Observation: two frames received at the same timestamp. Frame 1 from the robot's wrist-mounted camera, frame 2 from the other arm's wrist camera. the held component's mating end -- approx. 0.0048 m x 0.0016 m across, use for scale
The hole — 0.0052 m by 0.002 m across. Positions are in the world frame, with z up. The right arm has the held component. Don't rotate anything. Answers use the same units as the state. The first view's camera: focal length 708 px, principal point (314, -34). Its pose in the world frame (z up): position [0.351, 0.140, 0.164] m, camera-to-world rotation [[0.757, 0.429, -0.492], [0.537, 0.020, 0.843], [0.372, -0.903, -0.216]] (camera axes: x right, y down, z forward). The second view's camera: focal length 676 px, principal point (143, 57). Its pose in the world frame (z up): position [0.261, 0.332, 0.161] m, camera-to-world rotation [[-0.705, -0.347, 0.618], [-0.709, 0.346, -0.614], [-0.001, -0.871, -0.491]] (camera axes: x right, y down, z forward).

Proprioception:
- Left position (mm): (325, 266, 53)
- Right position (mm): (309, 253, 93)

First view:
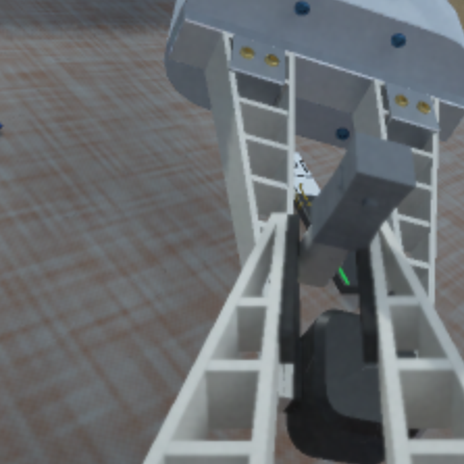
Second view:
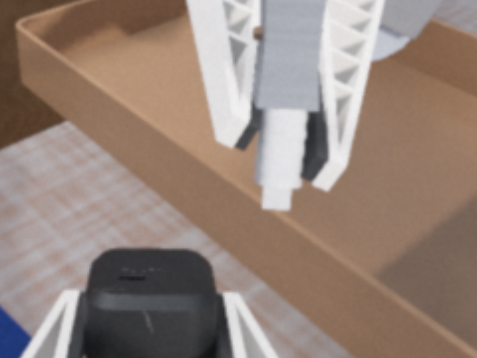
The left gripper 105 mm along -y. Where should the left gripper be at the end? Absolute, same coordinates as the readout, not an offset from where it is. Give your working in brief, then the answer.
Now at (325, 266, 53)
Move by (0, -105, 0)
x: 325 + 0 = 325
y: 266 - 105 = 161
z: 53 + 0 = 53
Answer: (325, 161, 53)
